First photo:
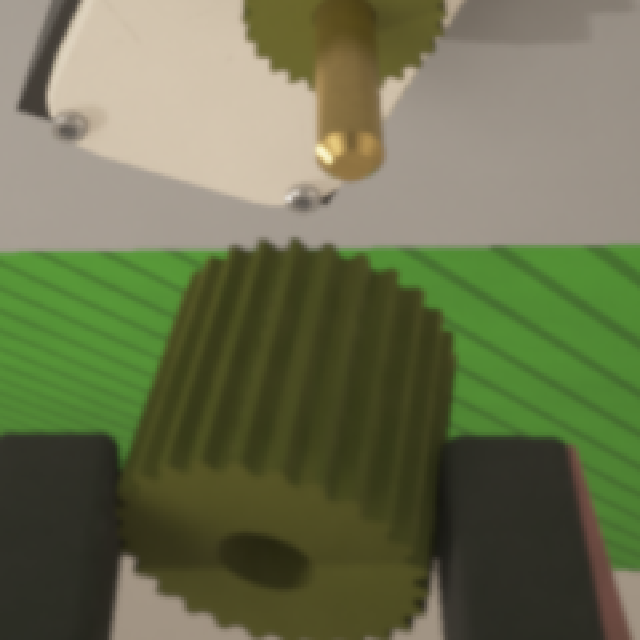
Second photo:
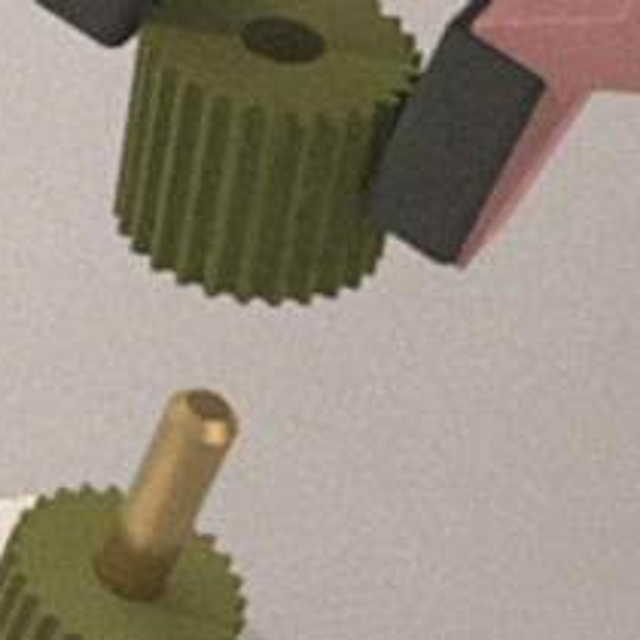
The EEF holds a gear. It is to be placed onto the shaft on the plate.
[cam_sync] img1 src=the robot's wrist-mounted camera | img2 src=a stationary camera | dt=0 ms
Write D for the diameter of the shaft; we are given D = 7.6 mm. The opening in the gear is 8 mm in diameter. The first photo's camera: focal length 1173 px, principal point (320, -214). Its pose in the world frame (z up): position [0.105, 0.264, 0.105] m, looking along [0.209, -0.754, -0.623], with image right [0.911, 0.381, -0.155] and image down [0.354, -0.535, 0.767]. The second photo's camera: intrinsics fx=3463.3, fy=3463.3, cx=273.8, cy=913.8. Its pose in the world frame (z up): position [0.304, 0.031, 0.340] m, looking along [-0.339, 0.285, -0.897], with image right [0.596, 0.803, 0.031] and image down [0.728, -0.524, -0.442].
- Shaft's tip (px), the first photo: (350, 166)
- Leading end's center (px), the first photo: (317, 333)
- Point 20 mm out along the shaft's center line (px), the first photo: (358, 333)
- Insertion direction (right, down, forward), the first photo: [-0.01, -0.49, 0.87]
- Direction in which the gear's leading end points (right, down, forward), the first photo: [0.20, -0.50, 0.85]
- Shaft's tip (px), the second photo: (208, 405)
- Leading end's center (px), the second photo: (249, 226)
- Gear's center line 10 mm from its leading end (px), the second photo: (265, 135)
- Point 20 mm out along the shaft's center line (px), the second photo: (279, 252)
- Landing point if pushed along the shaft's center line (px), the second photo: (177, 383)
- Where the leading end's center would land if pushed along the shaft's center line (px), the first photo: (315, 164)
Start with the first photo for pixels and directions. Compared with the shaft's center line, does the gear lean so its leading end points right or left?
Right
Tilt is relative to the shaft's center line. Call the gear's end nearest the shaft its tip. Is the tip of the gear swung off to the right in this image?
Yes.
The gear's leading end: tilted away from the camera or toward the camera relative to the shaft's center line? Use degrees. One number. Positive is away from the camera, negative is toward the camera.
-1
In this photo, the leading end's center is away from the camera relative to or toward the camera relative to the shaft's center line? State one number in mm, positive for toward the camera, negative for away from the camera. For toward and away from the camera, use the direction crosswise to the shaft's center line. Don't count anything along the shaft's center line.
0.5
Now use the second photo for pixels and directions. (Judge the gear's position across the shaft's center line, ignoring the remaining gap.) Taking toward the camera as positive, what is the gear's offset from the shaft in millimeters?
-1.1 mm
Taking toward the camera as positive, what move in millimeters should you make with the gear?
1.1 mm
